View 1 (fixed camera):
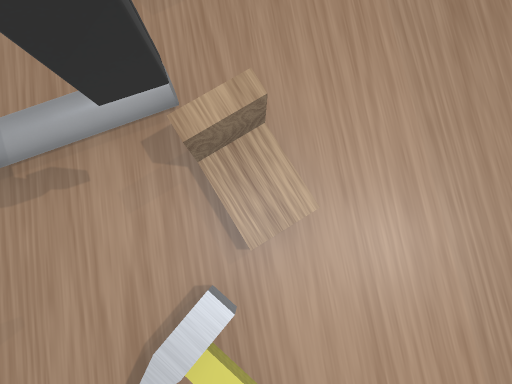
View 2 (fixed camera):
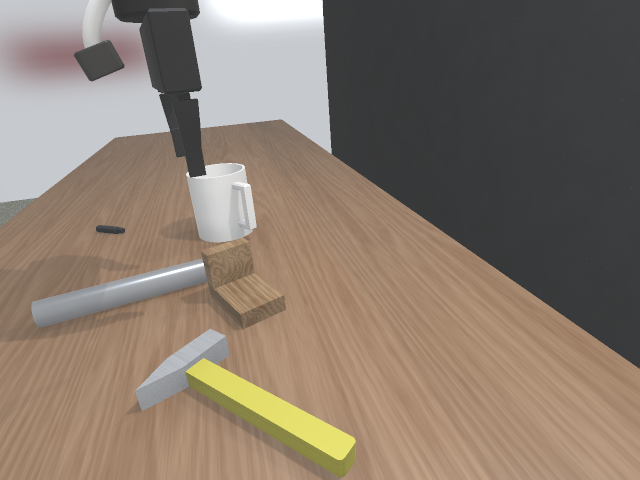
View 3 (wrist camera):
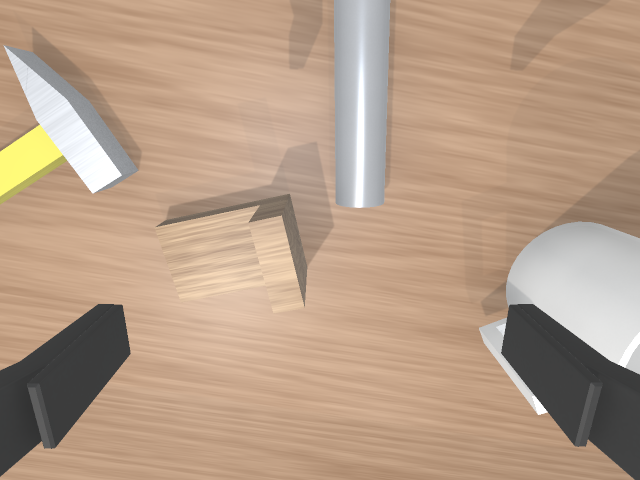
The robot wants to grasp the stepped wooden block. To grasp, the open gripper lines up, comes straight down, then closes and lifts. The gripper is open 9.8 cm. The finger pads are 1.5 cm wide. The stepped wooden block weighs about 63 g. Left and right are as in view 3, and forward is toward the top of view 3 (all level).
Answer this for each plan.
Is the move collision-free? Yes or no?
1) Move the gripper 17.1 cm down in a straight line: No
